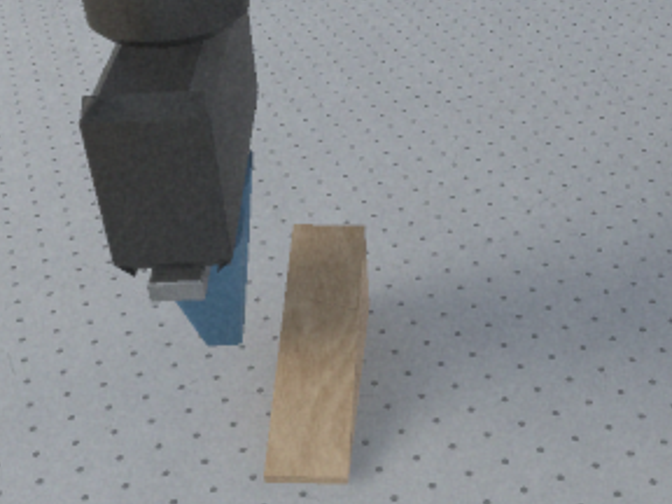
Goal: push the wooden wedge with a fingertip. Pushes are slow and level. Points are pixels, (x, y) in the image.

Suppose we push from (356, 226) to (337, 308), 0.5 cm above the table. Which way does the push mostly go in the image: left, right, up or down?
down

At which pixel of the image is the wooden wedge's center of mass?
(324, 333)

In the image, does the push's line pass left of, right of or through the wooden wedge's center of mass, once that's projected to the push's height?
Through it

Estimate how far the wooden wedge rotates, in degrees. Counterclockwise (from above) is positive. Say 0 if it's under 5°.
0
